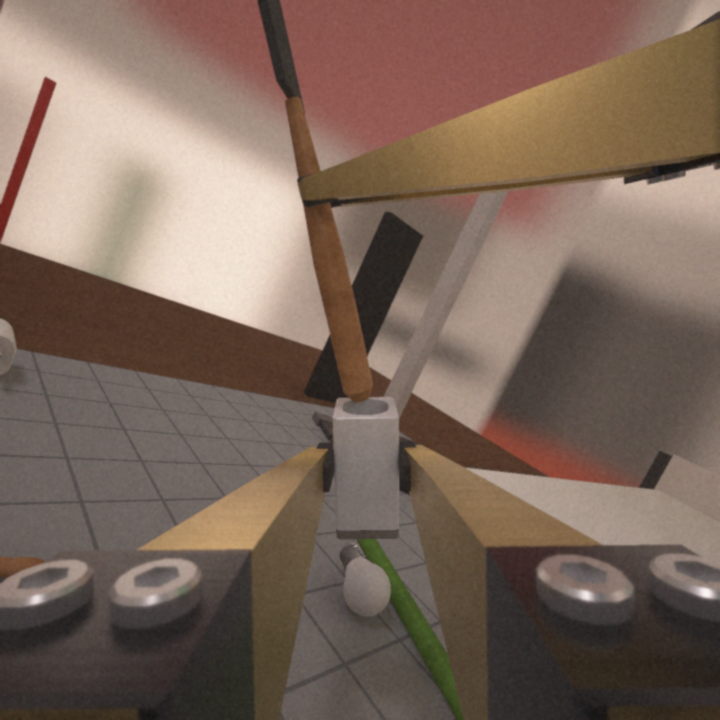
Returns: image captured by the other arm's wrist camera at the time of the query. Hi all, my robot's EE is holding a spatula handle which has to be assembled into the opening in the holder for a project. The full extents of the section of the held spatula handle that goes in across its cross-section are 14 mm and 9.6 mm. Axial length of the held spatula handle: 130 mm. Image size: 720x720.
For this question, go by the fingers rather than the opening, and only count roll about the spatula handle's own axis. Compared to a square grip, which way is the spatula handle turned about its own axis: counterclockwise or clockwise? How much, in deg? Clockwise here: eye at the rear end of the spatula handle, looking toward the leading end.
3 degrees clockwise
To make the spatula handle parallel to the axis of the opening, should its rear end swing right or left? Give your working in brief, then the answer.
Leading end at (360, 397)
50 mm back along its center line: (325, 245)
If it were straight, that would be at (357, 242)
The difference has a component of 31.4 px left
At about 3.24 px/mm, that's 31.4 / 3.24 = 9.7 mm
Its rear end leans asin(9.7 / 50) = 11° that way, so its leading end points right
Final answer: Right
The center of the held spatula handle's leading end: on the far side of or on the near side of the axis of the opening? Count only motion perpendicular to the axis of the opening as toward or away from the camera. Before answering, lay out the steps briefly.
Leading end at (360, 397), opening at (365, 406)
Gap along the axis ≈ 1.9 mm
Pushed straight in, it lands at (360, 403)
Its miss has a component of 3.5 px to the far side
Scale that way ≈ 0.82 px/mm
Offset = 3.5 / 0.82 = 4.3 mm
Final answer: Far side
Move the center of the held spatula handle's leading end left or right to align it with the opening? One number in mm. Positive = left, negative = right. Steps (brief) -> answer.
Leading end at (360, 397), opening at (365, 406)
Gap along the axis ≈ 1.9 mm
Pushed straight in, it lands at (360, 403)
Its miss has a component of 4.5 px left
Scale that way ≈ 3.05 px/mm
Offset = 4.5 / 3.05 = 1.5 mm
Final answer: -1.5
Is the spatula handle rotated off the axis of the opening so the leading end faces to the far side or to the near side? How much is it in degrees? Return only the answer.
5 degrees to the far side
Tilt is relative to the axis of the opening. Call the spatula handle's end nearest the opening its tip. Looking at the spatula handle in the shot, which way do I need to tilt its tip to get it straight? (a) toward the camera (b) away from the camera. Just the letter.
a
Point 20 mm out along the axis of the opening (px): (364, 345)
